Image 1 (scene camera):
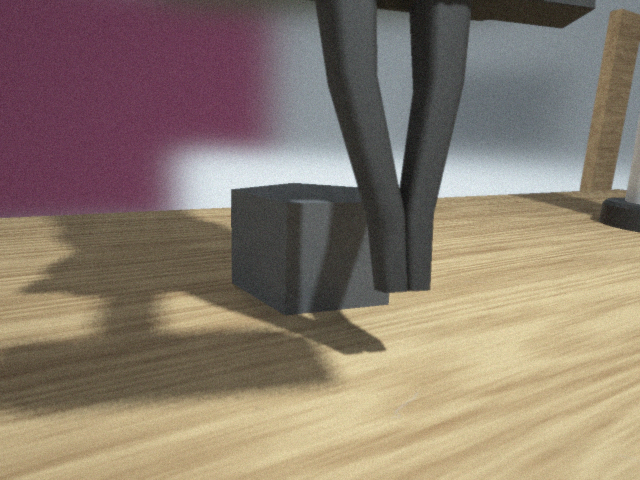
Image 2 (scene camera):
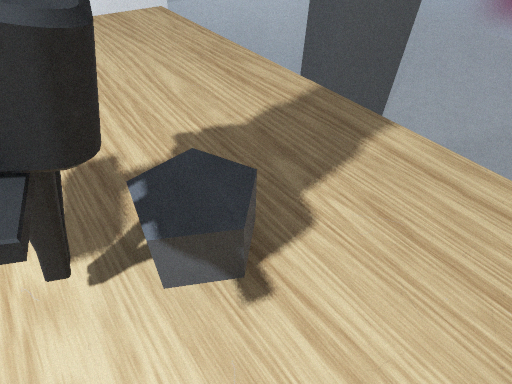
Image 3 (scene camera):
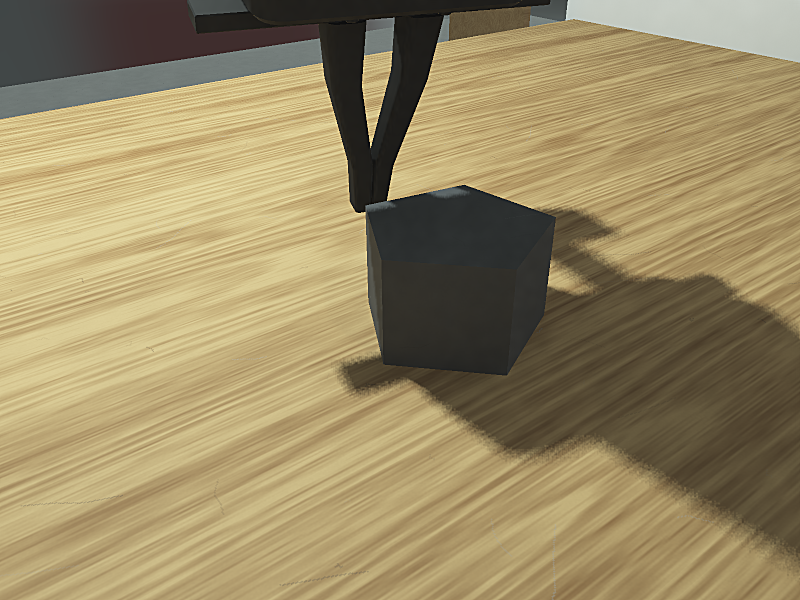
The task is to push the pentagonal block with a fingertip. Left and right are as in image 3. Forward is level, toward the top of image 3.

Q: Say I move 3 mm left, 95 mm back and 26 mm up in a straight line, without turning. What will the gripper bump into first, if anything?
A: The pentagonal block
